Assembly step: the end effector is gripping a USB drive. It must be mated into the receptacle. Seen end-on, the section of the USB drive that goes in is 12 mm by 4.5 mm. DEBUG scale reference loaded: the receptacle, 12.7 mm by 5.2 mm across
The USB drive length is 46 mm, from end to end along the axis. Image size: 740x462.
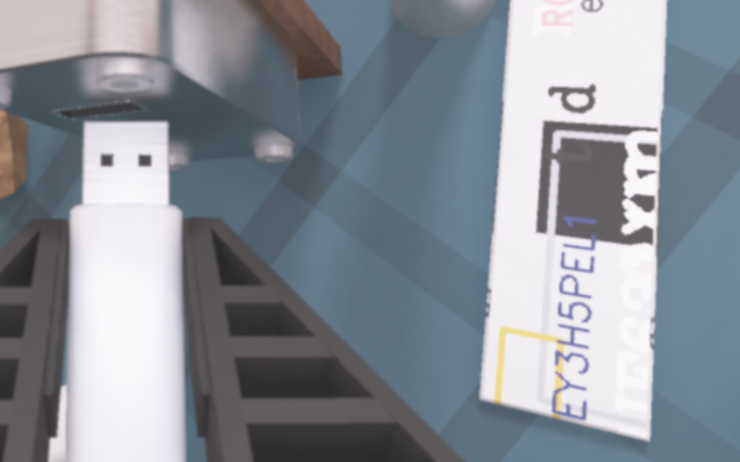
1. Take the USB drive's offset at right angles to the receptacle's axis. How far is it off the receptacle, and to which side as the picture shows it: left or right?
3.9 mm to the right

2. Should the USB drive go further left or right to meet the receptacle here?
left

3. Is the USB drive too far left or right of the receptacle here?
right
